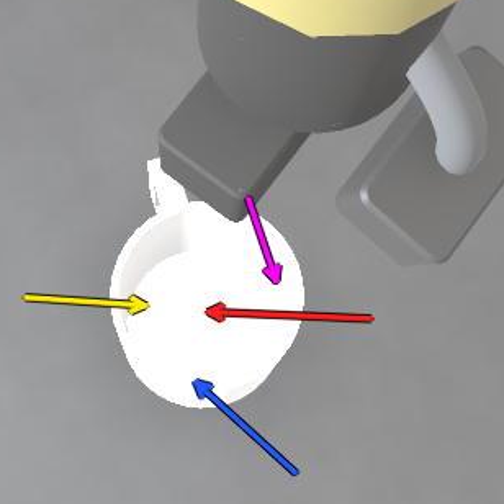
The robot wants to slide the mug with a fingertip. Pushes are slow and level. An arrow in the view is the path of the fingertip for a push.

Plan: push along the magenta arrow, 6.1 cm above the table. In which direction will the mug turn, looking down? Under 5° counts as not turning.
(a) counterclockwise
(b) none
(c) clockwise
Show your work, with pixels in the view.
The push goes from [248, 198] to [276, 280].
In the view, it goes mostly down.
The center of mass is at [200, 302]. Projected to the push's height, it's at [201, 293].
The push's line passes right of the center of mass.
Pushing down, right of the center of mass, turns it clockwise.
Answer: c
